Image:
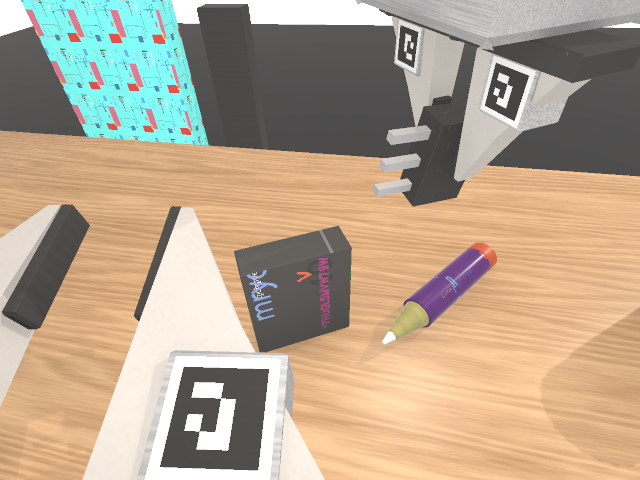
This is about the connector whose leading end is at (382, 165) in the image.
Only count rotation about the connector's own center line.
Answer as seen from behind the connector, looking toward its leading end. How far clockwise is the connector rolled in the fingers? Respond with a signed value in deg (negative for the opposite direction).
-8
